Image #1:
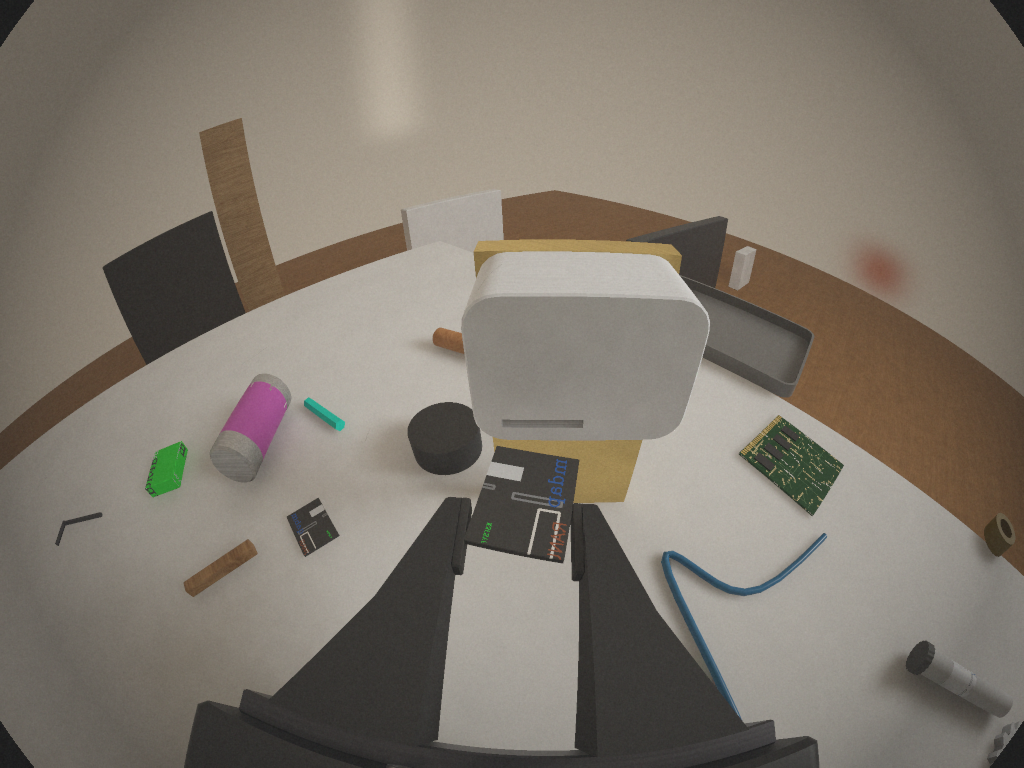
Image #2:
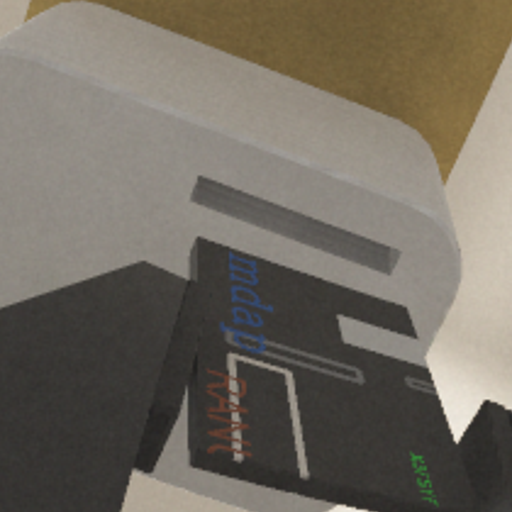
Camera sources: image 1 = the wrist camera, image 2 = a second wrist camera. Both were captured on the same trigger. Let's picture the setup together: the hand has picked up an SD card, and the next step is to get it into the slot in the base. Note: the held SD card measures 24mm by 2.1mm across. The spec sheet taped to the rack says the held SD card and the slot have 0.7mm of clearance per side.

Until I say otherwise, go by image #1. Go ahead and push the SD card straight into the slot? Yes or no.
No. Tilt the SD card's tail end 9 degrees right, pivoting on its leading end. Twist it 3 degrees counterclockwise, as seen from its tail end. Move the SD card 1.3 mm right. Then slide it straight in.
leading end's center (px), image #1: (537, 454)
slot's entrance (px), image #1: (542, 424)
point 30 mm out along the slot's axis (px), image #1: (541, 505)
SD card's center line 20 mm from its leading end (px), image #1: (523, 512)
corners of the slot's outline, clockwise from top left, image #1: (501, 419), (583, 420), (582, 428), (501, 427)
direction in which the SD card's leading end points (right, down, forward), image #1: [0.22, -0.60, 0.77]
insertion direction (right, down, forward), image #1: [0.06, -0.62, 0.78]
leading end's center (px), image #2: (301, 280)
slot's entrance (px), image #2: (296, 226)
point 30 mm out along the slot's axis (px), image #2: (278, 363)
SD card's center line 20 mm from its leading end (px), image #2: (324, 400)
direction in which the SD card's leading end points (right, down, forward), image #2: [-0.14, -0.40, 0.91]
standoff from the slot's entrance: 12.7 mm
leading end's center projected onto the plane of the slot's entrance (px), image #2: (306, 231)
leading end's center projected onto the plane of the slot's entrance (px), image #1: (538, 423)
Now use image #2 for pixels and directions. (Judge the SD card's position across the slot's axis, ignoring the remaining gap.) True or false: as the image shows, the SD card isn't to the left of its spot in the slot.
True
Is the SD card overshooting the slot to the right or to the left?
right
